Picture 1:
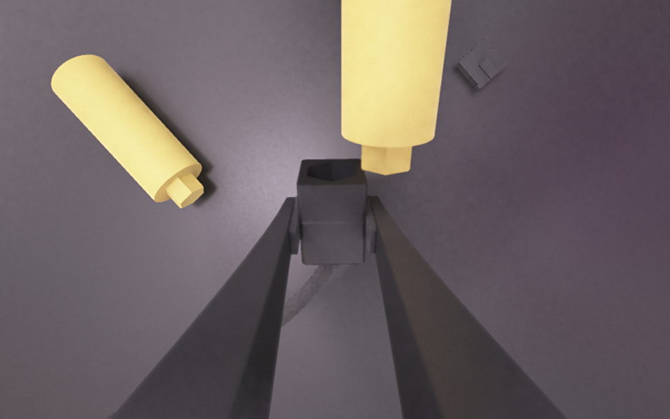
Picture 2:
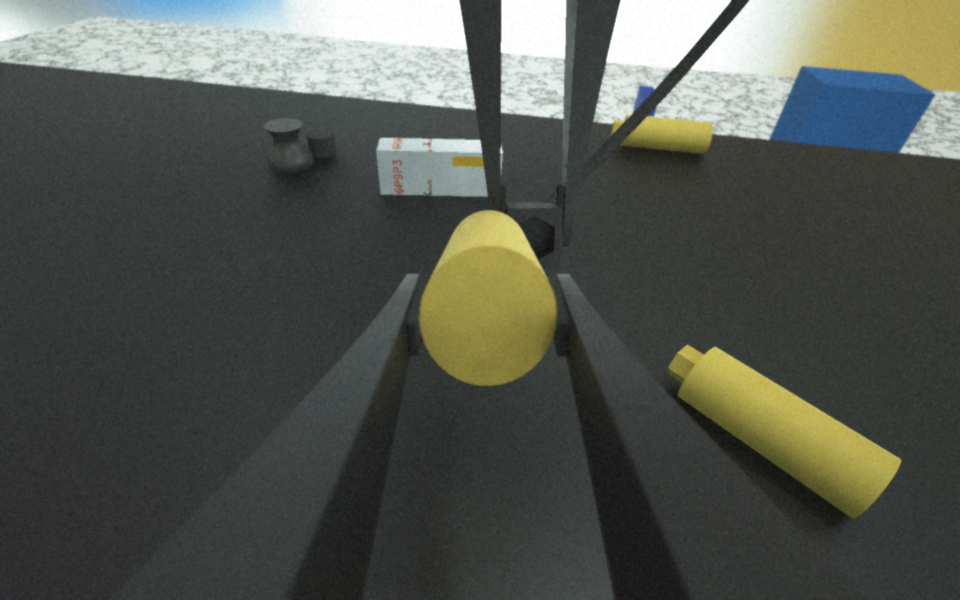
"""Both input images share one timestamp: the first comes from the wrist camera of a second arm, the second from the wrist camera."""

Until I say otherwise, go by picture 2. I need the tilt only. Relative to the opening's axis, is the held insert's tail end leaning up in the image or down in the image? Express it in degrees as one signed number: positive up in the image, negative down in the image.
0.0
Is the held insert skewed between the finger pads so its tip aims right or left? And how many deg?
0.0°
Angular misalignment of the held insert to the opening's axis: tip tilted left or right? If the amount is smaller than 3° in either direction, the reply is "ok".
ok
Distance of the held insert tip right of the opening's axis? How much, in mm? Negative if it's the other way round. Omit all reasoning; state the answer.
-14.6
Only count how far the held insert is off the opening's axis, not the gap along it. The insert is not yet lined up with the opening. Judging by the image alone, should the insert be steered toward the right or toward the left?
Toward the right
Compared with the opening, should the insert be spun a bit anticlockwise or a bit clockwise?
anticlockwise
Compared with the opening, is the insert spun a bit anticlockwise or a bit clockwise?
clockwise
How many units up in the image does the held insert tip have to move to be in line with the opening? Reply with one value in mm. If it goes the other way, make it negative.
2.9
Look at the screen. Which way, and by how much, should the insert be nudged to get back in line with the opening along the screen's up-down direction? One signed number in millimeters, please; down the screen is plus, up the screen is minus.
-2.9 mm
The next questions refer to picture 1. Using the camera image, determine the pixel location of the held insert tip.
x=385, y=165
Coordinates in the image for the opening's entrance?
x=331, y=170
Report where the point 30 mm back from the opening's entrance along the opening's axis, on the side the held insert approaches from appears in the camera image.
x=329, y=45
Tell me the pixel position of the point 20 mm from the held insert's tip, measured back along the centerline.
x=389, y=88
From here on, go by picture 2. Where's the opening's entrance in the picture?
x=534, y=239
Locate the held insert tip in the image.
x=487, y=248
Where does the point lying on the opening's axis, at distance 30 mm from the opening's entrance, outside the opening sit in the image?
x=544, y=256
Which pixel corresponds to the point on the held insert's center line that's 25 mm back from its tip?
x=487, y=263
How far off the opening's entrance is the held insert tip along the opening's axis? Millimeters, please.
0.1 mm
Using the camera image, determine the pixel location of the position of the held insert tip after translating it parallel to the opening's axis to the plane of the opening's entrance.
x=487, y=248
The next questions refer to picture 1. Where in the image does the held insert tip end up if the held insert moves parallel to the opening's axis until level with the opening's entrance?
x=385, y=166
